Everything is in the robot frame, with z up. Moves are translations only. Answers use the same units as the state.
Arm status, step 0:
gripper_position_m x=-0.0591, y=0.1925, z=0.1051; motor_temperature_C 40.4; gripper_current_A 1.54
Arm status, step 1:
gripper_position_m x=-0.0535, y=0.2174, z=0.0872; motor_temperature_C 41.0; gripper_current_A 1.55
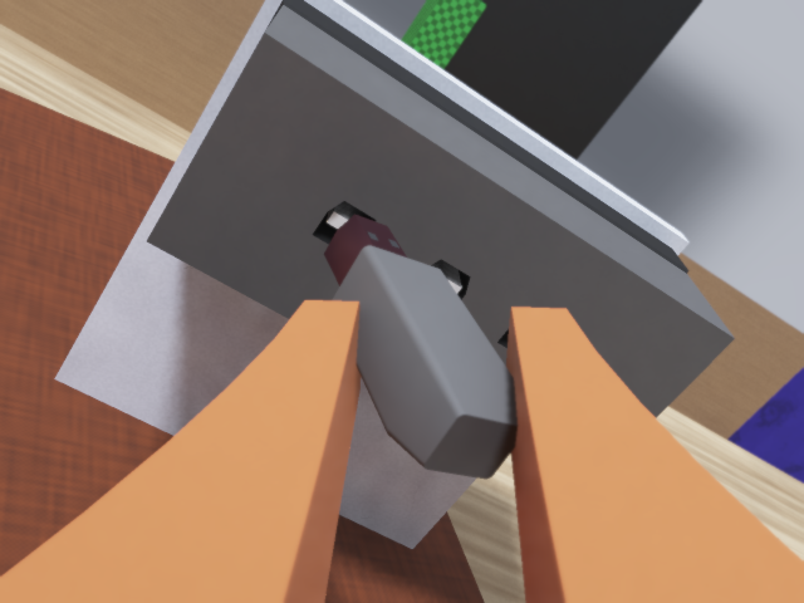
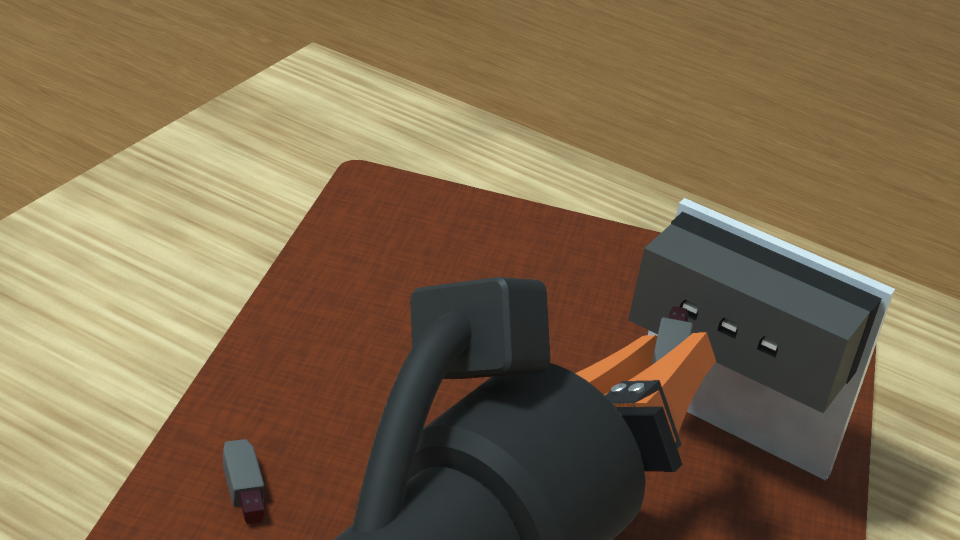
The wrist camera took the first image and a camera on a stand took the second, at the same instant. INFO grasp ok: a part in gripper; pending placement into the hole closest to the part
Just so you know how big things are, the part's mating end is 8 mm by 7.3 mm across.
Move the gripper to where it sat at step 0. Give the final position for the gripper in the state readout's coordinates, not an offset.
x=-0.0591, y=0.1925, z=0.1051
